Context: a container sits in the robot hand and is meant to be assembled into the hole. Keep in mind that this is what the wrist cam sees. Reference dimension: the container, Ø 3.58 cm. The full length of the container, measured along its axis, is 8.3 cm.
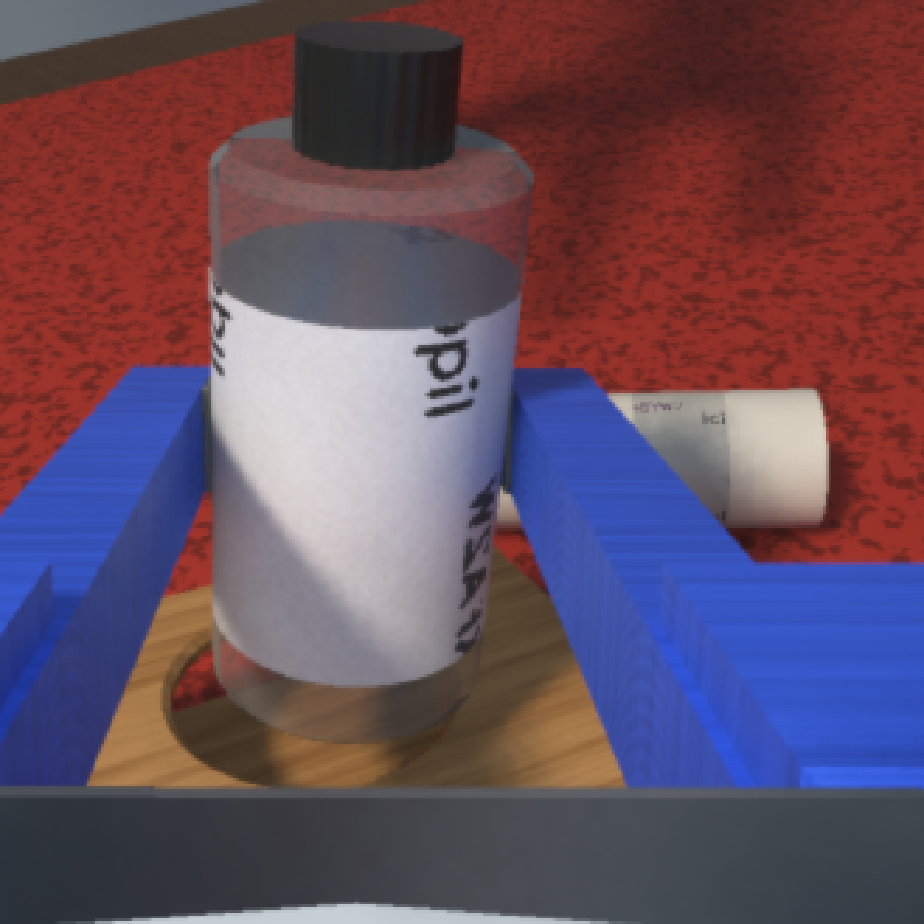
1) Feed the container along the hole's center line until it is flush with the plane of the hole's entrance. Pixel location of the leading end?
(347, 715)

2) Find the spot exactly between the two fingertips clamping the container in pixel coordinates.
(357, 414)

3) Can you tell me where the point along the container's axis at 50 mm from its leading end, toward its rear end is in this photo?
(364, 321)

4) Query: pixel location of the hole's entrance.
(311, 683)

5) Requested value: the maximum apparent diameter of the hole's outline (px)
280 px

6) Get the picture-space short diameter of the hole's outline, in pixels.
179 px

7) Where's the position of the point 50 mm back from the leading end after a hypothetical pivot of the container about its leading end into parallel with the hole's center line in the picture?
(339, 321)

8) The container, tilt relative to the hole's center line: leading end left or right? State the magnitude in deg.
Left, 3 degrees

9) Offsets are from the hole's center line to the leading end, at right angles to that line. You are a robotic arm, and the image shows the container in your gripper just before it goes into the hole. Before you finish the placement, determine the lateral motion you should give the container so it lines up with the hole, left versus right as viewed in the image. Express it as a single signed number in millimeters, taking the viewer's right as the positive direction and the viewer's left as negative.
-4.9 mm

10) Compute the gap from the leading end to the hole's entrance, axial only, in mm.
8.7 mm

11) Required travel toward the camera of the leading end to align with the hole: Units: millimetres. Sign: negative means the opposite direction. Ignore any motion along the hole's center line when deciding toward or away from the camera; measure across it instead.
-7.1

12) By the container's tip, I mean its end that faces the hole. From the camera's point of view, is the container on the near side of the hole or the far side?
The near side.

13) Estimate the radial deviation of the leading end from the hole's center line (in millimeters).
8.6 mm
